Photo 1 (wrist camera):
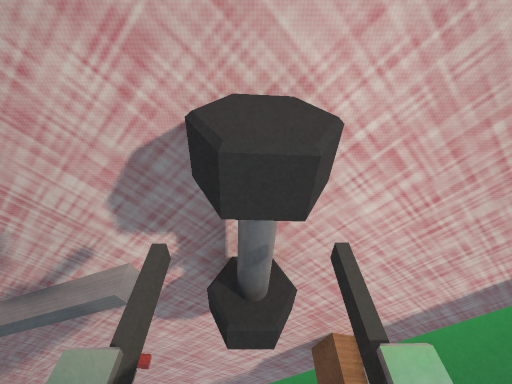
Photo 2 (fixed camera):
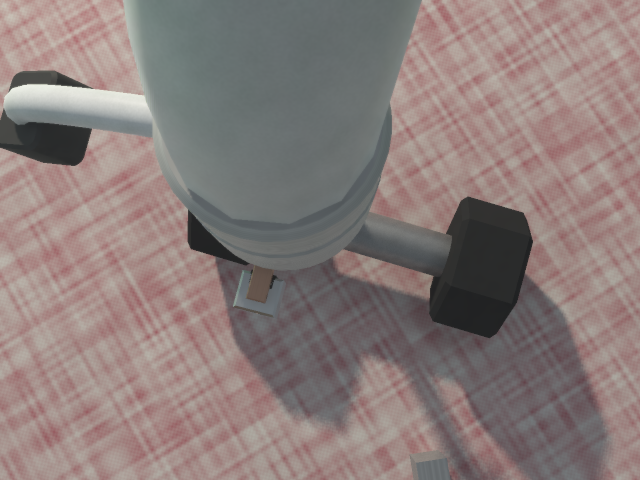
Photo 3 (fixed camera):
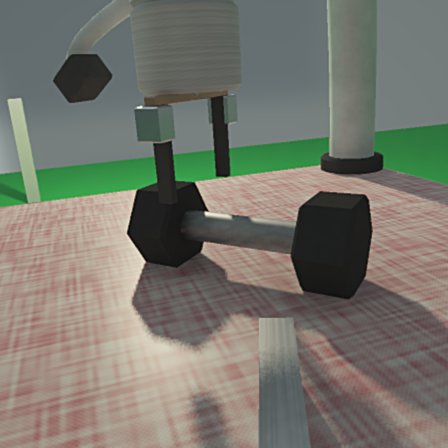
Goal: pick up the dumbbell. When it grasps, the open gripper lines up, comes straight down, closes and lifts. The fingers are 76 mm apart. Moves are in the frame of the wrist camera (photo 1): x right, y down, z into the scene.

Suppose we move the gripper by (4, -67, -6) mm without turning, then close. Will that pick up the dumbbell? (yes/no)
no
